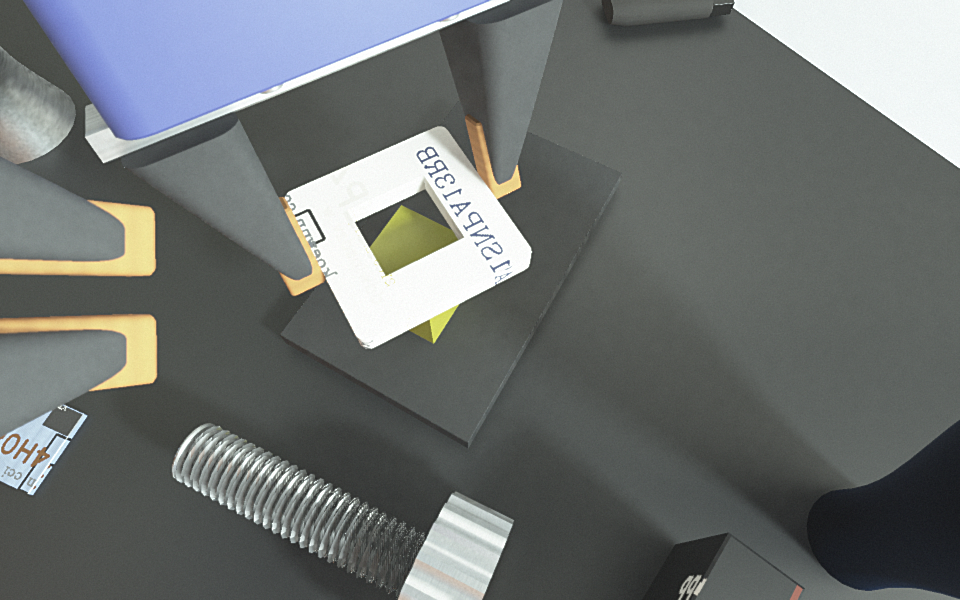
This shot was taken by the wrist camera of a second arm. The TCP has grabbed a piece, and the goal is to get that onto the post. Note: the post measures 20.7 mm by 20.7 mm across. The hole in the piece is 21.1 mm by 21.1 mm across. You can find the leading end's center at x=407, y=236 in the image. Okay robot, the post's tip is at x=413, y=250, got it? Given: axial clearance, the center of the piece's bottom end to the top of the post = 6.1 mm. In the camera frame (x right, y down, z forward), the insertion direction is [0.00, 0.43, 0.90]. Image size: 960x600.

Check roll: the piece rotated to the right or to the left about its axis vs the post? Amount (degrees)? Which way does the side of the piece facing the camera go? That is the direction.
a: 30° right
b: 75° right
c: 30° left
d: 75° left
c
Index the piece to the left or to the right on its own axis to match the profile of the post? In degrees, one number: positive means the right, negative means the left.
30
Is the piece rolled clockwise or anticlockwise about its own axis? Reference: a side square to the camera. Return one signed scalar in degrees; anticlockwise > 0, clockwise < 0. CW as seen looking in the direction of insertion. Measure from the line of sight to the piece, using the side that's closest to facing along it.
18
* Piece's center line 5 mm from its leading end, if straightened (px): x=405, y=225
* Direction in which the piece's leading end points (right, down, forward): [0.00, 0.43, 0.90]
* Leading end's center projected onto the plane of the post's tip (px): x=410, y=248
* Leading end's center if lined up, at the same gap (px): x=411, y=238
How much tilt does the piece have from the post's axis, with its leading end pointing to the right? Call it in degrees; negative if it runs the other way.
0
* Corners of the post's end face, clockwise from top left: x=401, y=205, x=467, y=237, x=426, y=299, x=357, y=263
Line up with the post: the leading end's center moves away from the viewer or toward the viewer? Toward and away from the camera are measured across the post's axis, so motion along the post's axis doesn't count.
Toward
